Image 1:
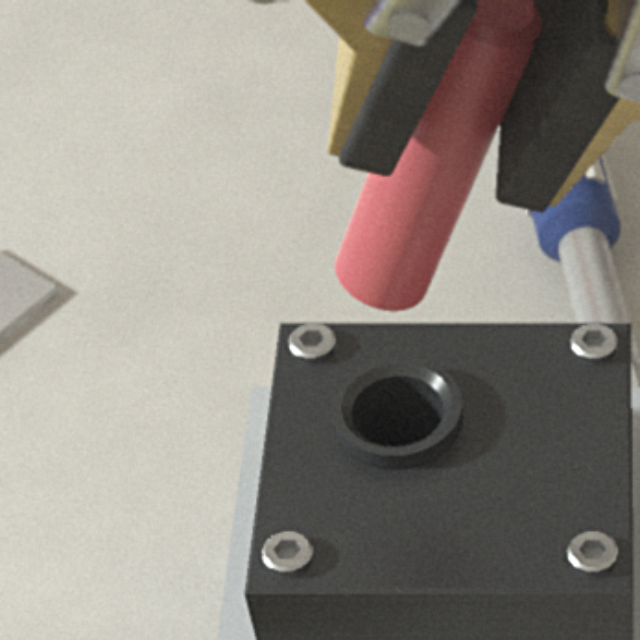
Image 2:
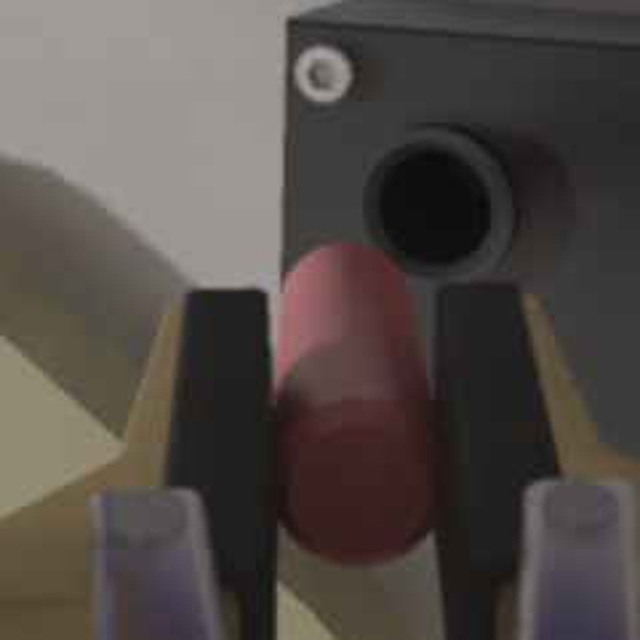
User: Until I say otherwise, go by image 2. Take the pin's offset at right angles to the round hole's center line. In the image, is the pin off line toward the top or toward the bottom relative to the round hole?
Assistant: Toward the bottom

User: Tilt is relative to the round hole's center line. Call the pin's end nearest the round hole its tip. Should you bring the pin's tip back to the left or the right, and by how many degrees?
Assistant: The right, 21°
